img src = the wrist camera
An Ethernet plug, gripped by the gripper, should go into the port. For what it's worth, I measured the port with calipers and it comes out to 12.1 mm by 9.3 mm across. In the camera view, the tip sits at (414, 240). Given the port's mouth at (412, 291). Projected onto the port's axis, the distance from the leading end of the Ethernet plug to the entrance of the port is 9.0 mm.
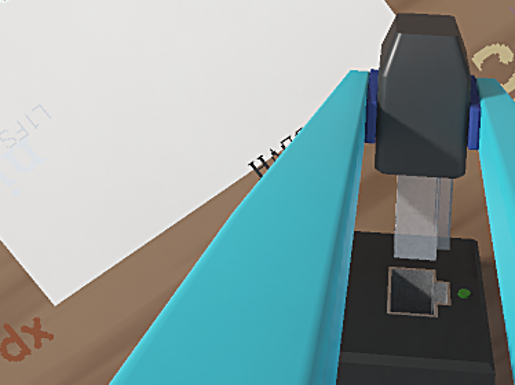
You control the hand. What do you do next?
It's lined up and straight, so slide it straight in.
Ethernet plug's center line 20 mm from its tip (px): (420, 124)
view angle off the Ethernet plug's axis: 60°
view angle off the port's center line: 57°
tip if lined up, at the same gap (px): (414, 240)
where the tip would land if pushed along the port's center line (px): (412, 290)
